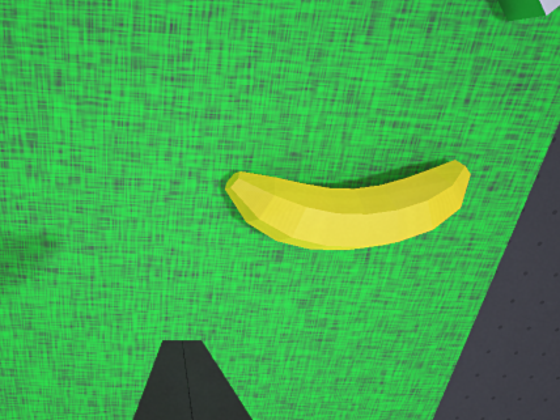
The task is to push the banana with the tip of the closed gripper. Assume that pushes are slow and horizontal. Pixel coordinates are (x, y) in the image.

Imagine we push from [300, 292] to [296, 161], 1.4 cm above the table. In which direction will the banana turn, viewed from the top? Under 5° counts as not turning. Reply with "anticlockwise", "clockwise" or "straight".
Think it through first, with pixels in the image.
In the image, it goes mostly up.
The center of mass is at [350, 210].
The push's line passes left of the center of mass.
Pushing up, left of the center of mass, turns it clockwise.
Answer: clockwise
